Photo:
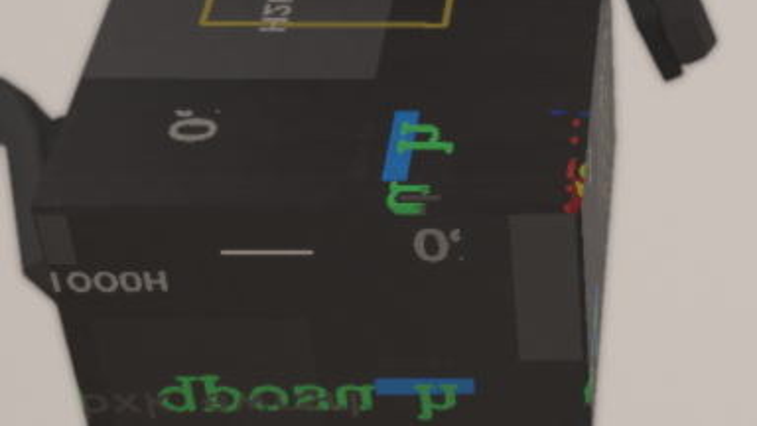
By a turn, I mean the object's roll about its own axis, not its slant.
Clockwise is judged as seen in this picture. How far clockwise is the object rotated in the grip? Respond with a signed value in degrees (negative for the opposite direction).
19
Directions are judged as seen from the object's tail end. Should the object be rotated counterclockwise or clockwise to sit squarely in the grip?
Clockwise
